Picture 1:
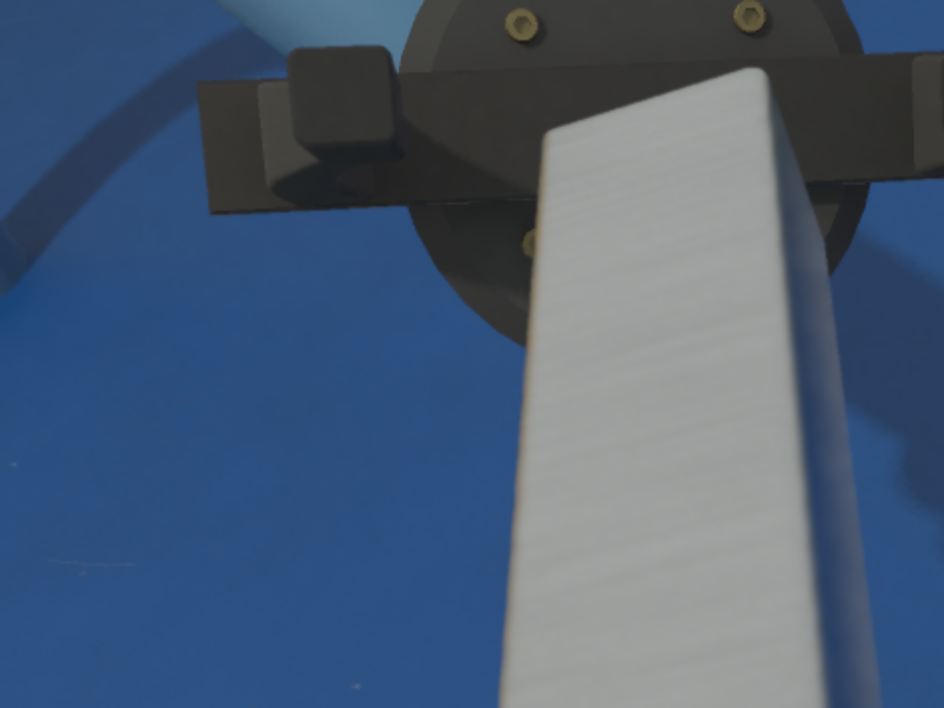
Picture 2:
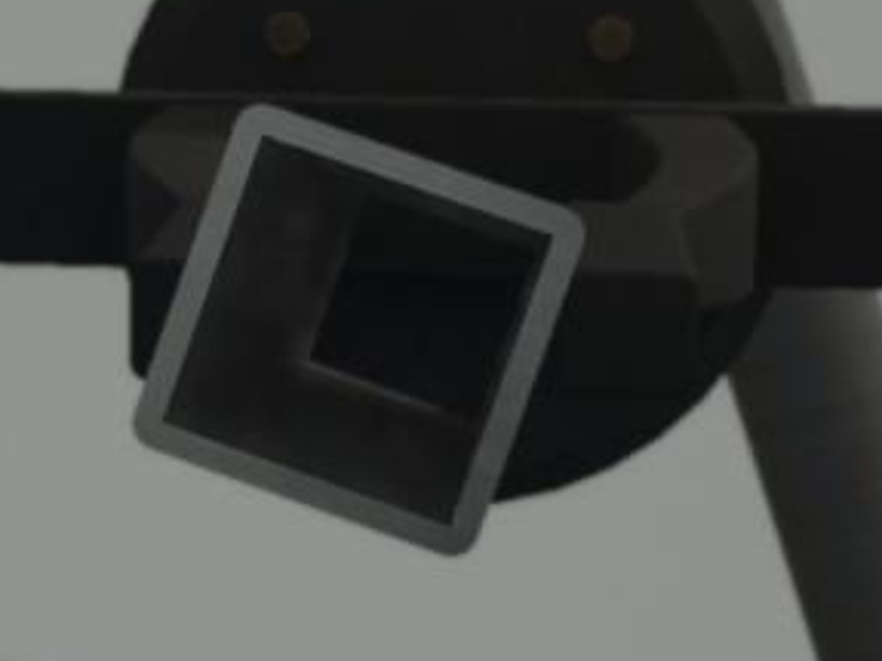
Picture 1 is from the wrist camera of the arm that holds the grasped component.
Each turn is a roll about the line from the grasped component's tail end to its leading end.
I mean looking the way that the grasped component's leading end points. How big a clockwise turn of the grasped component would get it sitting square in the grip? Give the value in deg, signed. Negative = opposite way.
18
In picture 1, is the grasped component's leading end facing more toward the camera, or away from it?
away
